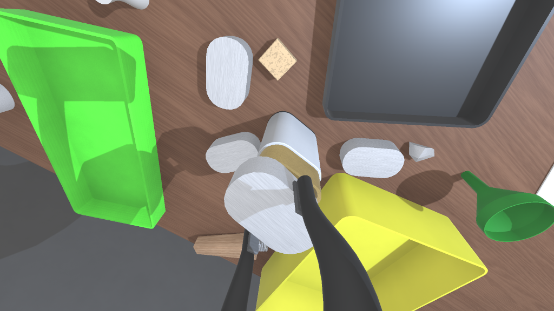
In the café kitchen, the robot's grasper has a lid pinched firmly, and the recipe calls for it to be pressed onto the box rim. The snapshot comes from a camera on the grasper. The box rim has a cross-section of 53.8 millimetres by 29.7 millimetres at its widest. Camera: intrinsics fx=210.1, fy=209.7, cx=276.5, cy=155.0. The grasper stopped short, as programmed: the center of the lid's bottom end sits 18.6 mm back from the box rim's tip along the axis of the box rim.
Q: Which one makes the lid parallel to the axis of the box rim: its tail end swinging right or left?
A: left
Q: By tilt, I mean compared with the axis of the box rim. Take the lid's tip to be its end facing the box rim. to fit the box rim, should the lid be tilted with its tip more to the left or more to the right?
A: right
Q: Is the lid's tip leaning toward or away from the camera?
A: It's leaning away from the camera.
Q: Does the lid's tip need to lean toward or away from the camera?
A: It needs to lean toward the camera.
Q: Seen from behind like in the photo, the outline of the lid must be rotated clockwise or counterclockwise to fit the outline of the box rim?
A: counterclockwise
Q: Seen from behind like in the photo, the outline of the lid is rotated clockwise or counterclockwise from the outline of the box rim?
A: clockwise
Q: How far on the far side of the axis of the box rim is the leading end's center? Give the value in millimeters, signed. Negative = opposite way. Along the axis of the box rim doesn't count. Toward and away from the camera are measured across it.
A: -8.5
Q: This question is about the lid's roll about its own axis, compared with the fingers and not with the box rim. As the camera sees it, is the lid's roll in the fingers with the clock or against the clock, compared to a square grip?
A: with the clock
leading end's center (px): (276, 195)
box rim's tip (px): (287, 187)
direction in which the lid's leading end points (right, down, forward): [0.03, -0.40, 0.92]
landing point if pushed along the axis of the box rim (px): (278, 177)
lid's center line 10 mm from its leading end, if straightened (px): (274, 207)
